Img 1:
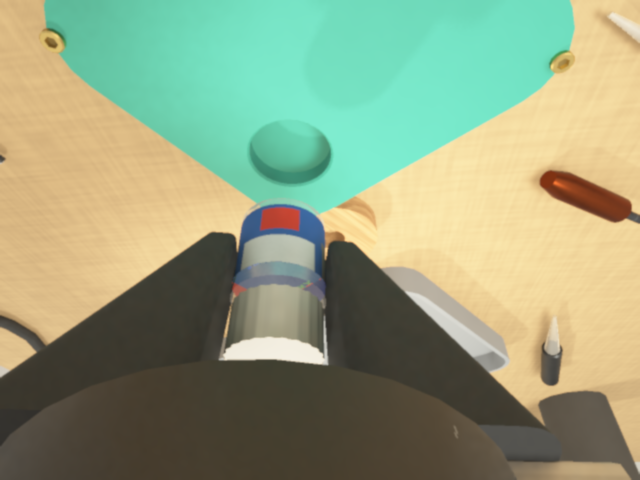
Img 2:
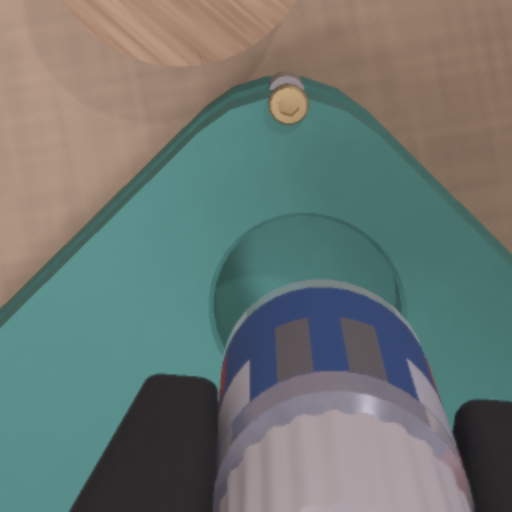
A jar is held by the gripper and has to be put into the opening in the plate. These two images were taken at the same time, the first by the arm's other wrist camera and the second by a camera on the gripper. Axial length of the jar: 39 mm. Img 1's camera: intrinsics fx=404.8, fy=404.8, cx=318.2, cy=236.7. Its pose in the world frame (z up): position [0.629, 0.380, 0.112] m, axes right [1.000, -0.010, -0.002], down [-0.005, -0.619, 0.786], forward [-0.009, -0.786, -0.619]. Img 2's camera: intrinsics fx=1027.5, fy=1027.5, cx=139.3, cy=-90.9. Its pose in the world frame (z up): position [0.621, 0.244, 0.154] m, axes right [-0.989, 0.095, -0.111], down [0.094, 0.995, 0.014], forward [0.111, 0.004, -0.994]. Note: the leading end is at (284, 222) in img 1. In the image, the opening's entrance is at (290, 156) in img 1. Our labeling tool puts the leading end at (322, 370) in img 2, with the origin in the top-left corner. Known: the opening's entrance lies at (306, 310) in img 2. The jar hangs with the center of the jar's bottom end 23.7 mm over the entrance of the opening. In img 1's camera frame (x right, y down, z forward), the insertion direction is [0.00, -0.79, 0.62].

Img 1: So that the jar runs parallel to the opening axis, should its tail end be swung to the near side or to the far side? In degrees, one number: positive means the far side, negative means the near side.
2
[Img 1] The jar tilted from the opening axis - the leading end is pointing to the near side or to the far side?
far side
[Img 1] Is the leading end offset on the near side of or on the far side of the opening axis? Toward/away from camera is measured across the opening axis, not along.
far side
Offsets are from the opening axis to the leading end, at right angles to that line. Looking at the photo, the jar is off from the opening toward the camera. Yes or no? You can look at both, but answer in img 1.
No
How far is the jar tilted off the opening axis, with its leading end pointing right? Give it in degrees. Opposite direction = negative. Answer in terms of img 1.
0
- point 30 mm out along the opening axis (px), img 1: (285, 233)
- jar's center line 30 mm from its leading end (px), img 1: (277, 321)
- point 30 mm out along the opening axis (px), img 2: (321, 427)
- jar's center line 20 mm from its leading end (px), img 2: (337, 481)
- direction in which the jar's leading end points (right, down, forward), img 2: [0.11, -0.05, 0.99]
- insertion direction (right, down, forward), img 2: [0.11, -0.01, 0.99]
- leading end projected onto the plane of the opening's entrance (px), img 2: (311, 288)
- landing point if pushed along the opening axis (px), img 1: (288, 163)
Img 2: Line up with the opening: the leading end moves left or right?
left
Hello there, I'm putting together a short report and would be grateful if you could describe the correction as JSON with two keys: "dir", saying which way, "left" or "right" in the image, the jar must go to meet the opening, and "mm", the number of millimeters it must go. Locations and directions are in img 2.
{"dir": "left", "mm": 0.9}
